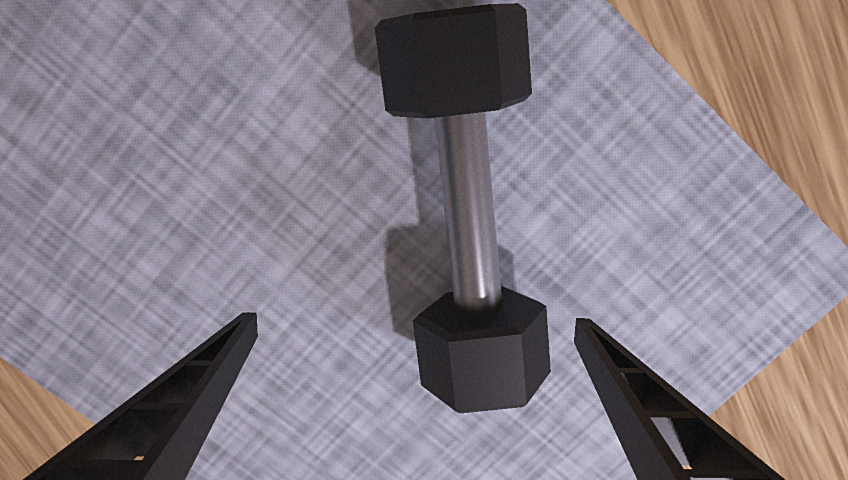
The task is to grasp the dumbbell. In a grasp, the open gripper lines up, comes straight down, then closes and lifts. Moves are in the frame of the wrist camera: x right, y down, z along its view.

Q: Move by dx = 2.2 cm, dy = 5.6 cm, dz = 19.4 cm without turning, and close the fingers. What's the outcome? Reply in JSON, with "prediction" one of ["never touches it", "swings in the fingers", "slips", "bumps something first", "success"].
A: {"prediction": "slips"}

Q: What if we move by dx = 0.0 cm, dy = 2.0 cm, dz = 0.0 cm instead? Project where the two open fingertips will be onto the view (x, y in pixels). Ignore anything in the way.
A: [257, 412] and [574, 417]

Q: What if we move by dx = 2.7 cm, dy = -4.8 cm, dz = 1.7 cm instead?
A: [380, 126] and [666, 132]

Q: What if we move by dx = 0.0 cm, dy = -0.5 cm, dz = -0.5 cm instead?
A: [251, 303] and [580, 309]

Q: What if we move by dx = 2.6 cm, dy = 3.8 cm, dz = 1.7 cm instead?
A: [374, 466] and [659, 471]

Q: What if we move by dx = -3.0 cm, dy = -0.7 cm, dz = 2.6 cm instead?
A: [171, 285] and [442, 290]

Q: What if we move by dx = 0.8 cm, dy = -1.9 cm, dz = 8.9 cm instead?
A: [339, 241] and [540, 245]

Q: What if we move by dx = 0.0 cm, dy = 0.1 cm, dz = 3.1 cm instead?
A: [285, 315] and [549, 319]
